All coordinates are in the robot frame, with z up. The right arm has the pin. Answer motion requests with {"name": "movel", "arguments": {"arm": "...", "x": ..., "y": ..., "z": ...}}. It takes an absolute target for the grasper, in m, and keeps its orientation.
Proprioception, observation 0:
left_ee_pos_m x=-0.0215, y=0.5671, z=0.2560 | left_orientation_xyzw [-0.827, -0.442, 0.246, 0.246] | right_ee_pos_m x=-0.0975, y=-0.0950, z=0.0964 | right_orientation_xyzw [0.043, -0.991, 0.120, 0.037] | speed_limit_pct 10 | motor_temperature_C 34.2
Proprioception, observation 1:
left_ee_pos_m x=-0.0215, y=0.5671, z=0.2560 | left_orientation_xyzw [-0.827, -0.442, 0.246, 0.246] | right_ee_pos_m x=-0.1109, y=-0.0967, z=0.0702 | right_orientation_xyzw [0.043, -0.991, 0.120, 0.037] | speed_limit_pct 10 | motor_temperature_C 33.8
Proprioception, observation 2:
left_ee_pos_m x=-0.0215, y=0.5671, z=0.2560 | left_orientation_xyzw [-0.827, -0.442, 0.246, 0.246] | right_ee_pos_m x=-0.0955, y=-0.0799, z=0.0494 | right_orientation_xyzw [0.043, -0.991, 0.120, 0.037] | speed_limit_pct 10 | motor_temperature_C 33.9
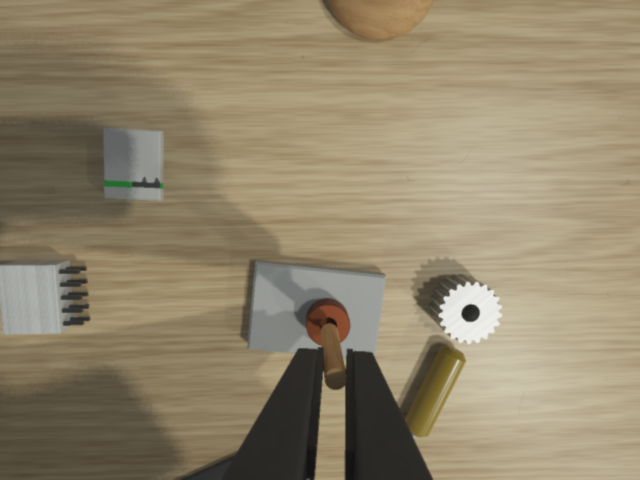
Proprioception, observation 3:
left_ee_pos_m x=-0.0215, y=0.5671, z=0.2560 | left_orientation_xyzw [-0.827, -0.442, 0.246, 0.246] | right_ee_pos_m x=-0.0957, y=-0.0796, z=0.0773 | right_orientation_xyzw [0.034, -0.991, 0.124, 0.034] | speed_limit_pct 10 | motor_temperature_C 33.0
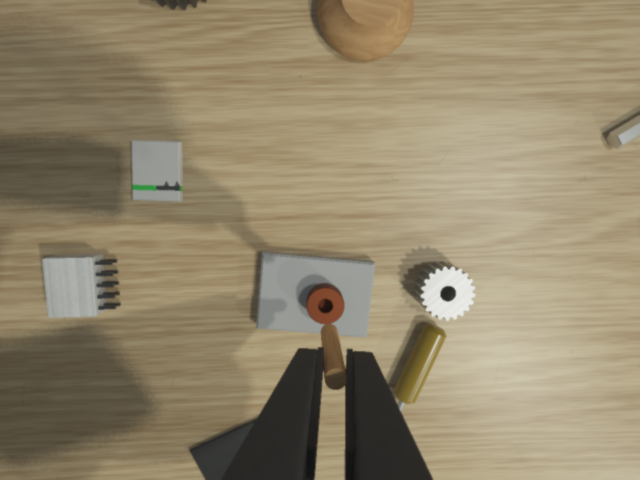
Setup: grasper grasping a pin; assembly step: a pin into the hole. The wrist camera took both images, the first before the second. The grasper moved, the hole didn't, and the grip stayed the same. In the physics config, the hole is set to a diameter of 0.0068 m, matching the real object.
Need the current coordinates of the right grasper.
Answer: x=-0.0957, y=-0.0796, z=0.0773
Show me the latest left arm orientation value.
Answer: [-0.827, -0.442, 0.246, 0.246]
